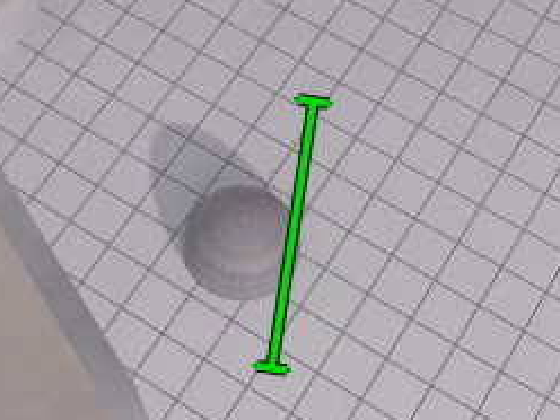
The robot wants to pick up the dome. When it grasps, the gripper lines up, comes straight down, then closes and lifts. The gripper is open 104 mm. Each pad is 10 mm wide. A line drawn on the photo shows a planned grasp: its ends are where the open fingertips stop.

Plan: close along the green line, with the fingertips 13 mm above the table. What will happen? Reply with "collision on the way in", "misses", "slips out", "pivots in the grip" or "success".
slips out
